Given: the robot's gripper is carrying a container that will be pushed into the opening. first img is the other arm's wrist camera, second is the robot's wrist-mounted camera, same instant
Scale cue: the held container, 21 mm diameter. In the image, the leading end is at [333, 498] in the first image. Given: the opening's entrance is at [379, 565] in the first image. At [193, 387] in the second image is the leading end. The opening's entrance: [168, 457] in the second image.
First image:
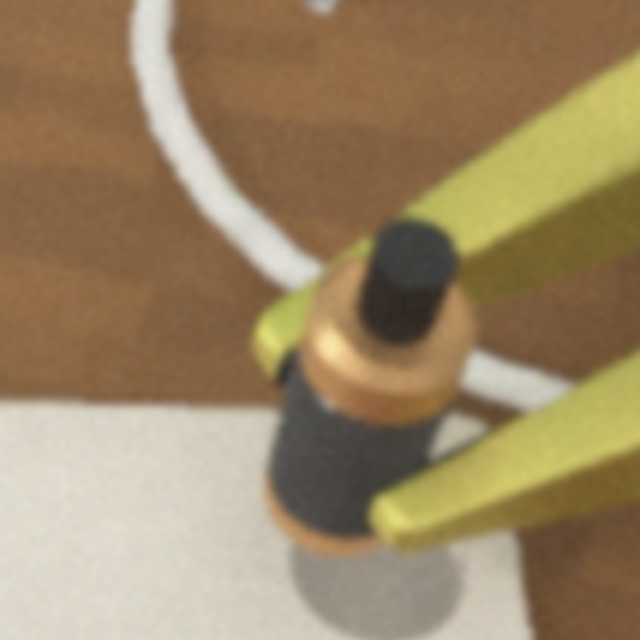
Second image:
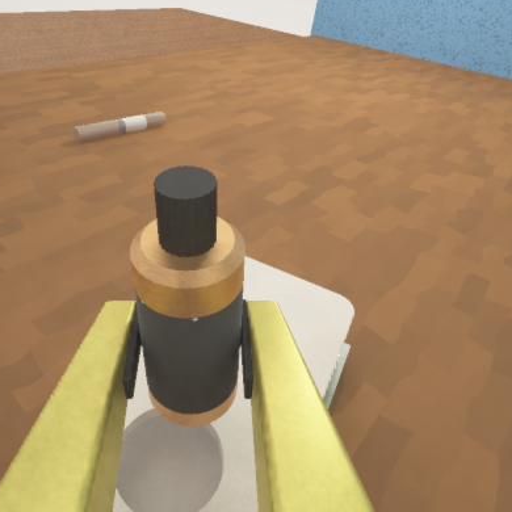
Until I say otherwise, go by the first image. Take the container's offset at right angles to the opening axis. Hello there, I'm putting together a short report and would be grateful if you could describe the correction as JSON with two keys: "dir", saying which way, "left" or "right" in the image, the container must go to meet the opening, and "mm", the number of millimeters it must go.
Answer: {"dir": "right", "mm": 9}
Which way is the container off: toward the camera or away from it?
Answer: Toward the camera, 2 mm.
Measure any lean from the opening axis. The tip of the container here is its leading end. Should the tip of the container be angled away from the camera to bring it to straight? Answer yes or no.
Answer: no
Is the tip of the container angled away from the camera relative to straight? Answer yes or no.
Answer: yes
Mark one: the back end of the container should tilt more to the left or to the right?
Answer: left
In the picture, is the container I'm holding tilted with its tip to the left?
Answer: Yes
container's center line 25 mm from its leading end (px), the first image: [365, 403]
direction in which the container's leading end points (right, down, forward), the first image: [-0.15, 0.53, 0.83]
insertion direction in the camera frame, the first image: [-0.13, 0.58, 0.81]
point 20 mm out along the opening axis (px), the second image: [169, 412]
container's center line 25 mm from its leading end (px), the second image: [190, 316]
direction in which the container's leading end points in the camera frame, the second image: [0.00, 0.83, 0.56]
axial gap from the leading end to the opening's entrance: 17 mm
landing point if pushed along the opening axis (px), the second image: [190, 426]
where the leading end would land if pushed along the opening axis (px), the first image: [317, 560]
